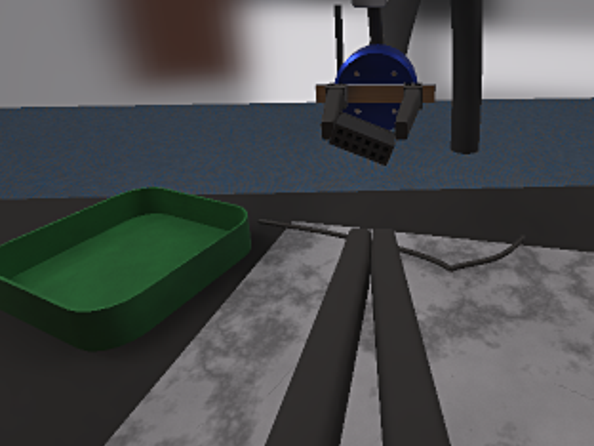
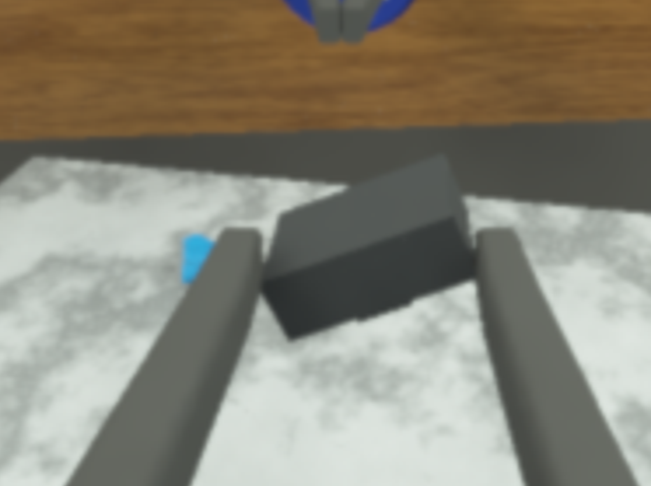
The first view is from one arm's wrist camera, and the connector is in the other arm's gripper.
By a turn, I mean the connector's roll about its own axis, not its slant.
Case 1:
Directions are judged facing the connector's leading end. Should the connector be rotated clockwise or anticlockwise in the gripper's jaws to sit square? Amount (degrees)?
anticlockwise, 23°

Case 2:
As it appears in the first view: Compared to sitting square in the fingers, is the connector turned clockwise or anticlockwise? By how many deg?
clockwise, 23°
